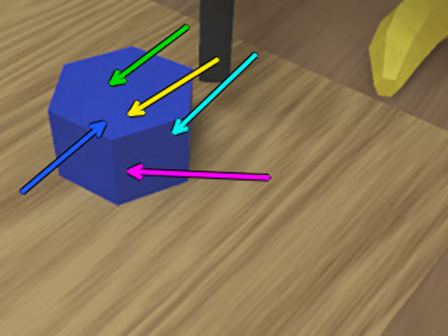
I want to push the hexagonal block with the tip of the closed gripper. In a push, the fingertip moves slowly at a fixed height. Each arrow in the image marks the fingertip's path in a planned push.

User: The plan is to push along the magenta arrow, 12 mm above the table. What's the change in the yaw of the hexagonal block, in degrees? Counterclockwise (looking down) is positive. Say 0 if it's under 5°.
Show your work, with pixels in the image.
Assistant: The push goes from (267, 177) to (129, 171).
In the image, it goes mostly left.
The center of mass is at (125, 122). Projected to the push's height, it's at (126, 131).
The push's line passes below the center of mass.
Pushing left, below the center of mass, turns it clockwise.
Answer: -28
